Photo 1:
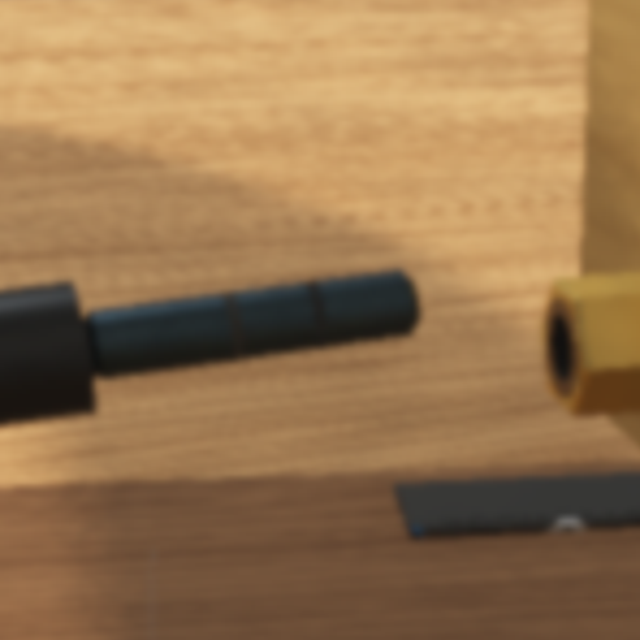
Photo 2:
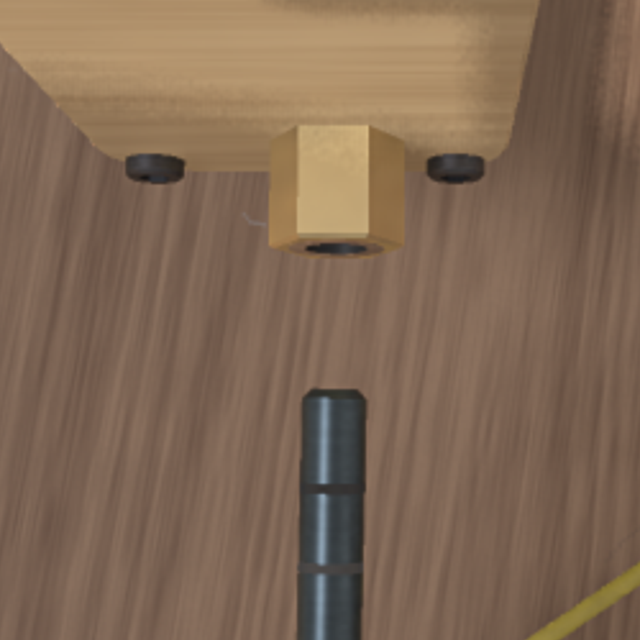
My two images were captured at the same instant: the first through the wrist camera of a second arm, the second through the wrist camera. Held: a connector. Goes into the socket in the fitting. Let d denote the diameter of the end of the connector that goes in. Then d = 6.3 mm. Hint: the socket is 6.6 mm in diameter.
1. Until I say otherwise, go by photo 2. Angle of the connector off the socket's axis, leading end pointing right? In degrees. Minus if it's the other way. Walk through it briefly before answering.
Leading end at (334, 388)
20 mm back along its center line: (330, 596)
If it were straight, that would be at (332, 598)
The difference has a component of 2.7 px left
At about 10.48 px/mm, that's 2.7 / 10.48 = 0.3 mm
Its tail end leans asin(0.3 / 20) = 1° that way, so its leading end points right
So: 1

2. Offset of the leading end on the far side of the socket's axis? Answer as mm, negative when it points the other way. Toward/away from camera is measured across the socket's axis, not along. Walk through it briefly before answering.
Photo 2: leading end at (334, 388), socket at (336, 248)
Photo 1: leading end at (414, 301), socket at (561, 348)
Let g be the gap along the axis, d the offset away from photo 2's camera, and s the offset to the right in photo 2
s ≈ -0.1 mm
In photo 2 it looks 13.6 mm out along the axis: 0.98 g + 0.18 d = 13.6
In photo 1 it looks -5.3 mm across the axis (down is positive): 0.92 d + 0.38 s = -5.3
Solving: g = 14.9 mm, d = -5.7 mm
So: -5.7

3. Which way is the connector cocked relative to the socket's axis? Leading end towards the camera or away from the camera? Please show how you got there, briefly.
If it were straight, the connector would be seen about 85° from end-on
It's seen about 90° from end-on
Its tail end leans 90 - 85 = 5° away from the camera, so its leading end points towards the camera
So: towards
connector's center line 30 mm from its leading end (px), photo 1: (84, 347)
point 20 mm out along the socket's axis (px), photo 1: (359, 363)
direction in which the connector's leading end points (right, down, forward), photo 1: [0.94, -0.18, 0.30]
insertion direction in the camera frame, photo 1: [0.93, -0.12, 0.35]
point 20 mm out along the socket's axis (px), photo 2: (335, 444)
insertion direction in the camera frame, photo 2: [0.00, -0.99, 0.12]
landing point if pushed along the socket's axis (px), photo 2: (335, 238)
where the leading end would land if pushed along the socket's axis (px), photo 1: (564, 291)
